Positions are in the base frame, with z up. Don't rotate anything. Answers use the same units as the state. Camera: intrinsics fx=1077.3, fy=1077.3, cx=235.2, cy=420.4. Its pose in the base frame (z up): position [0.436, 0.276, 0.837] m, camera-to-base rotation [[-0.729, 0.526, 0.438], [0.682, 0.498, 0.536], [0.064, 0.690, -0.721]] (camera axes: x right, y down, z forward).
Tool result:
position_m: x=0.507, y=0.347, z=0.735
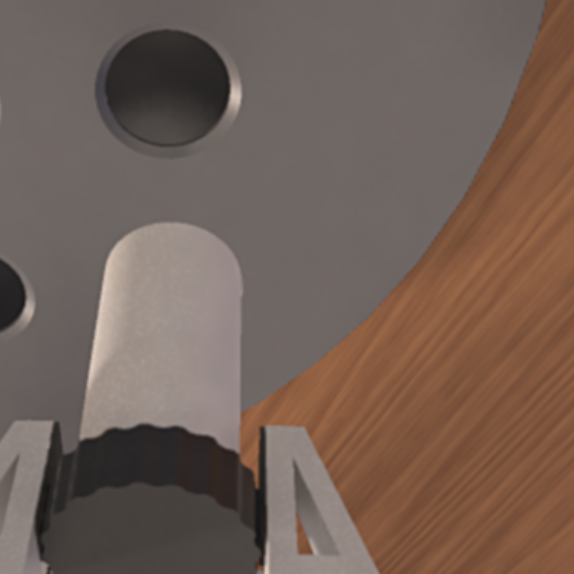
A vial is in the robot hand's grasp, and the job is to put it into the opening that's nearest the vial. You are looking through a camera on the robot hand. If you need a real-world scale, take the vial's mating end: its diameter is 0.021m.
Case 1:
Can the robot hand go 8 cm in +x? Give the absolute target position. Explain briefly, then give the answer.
Now at x=0.507, y=0.347, z=0.735
Move by x=0.080, y=0.000, z=0.000
x: 0.507 + 0.080 = 0.587
y: 0.347 + 0.000 = 0.347
z: 0.735 + 0.000 = 0.735
Final answer: x=0.587, y=0.347, z=0.735
